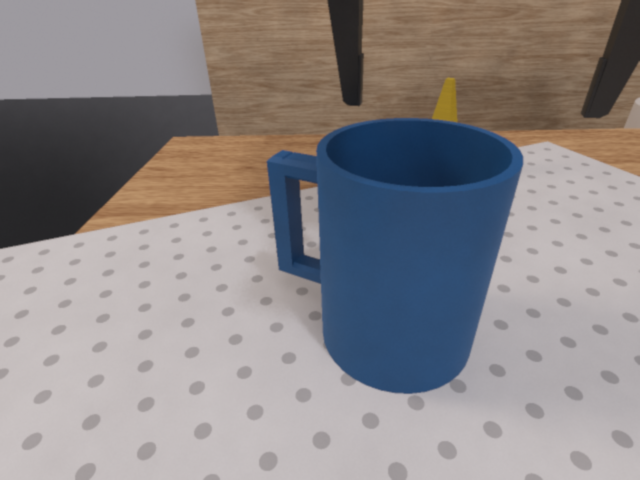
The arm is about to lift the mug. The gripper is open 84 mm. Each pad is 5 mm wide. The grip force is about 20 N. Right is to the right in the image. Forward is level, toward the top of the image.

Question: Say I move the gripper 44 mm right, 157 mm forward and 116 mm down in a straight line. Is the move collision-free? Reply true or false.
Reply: false
